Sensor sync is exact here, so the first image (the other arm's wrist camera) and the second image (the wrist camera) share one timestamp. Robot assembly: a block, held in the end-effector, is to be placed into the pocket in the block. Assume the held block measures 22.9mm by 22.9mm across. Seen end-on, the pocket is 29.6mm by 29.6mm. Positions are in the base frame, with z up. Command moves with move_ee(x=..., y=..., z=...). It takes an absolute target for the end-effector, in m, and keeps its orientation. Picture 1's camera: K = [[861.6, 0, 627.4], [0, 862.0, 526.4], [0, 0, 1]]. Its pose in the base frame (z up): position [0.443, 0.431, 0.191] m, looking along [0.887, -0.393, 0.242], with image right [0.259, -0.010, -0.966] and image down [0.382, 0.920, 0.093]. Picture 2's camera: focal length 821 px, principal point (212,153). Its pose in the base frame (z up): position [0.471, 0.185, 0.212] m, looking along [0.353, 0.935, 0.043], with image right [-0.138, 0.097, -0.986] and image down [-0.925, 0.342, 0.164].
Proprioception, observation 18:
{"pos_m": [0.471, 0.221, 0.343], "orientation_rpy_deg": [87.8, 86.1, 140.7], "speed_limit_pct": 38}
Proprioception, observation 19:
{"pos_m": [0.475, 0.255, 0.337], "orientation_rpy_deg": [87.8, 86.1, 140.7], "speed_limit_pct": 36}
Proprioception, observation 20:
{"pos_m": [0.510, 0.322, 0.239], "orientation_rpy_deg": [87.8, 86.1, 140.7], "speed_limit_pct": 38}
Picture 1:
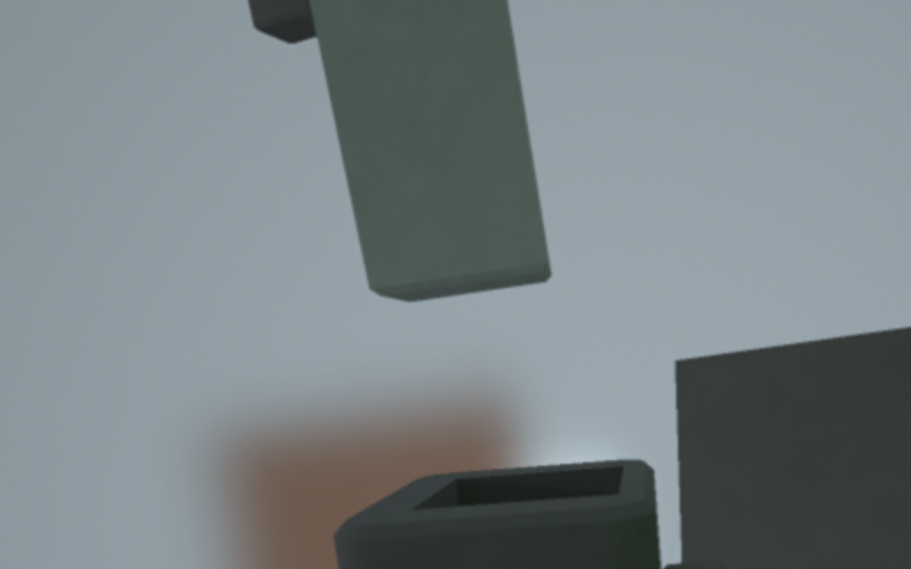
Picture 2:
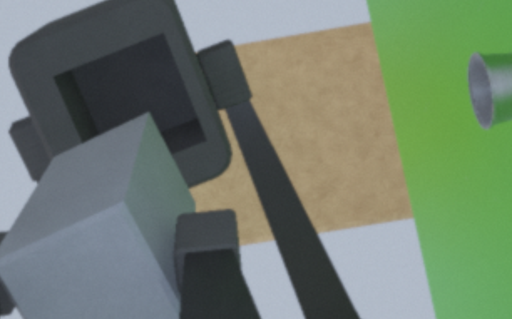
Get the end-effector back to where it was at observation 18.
move_ee(x=0.471, y=0.221, z=0.343)
